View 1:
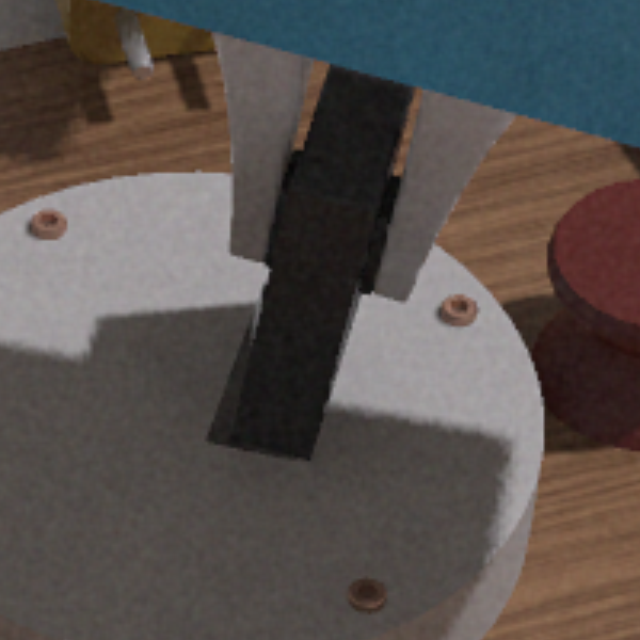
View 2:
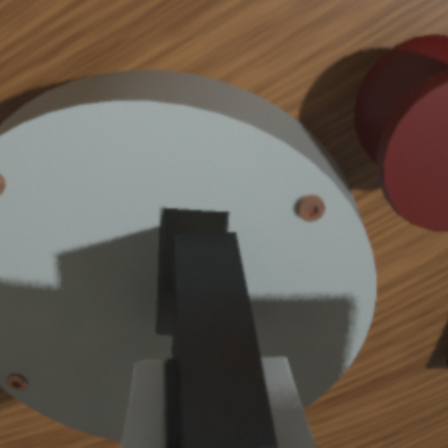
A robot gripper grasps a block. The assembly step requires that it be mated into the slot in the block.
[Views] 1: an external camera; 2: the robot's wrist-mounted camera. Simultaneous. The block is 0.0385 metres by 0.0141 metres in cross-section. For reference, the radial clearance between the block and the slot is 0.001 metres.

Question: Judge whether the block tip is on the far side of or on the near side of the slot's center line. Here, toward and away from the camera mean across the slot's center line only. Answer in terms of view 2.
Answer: Far side
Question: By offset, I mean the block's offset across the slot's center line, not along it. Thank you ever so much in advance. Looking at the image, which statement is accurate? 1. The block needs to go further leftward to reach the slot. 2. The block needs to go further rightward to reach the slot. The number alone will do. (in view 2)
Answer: 1
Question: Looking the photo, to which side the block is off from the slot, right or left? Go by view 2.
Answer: Right
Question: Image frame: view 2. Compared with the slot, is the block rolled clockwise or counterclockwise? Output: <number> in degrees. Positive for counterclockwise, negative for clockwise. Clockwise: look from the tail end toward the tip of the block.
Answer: 1
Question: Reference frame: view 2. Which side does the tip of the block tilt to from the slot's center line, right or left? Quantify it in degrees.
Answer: 6° left
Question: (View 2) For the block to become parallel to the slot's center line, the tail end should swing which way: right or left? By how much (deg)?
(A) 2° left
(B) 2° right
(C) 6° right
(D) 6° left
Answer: D
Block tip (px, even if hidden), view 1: (295, 372)
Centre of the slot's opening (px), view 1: (279, 370)
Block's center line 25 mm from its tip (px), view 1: (319, 272)
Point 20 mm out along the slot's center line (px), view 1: (287, 286)
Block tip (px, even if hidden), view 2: (202, 294)
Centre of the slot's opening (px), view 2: (190, 278)
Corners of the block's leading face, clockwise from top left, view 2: (176, 233), (232, 232), (223, 346), (174, 347)
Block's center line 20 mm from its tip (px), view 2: (207, 351)
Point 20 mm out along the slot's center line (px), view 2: (184, 331)
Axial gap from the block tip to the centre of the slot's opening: 3.0 mm
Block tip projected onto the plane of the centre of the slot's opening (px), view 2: (202, 287)
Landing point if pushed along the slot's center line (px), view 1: (293, 384)
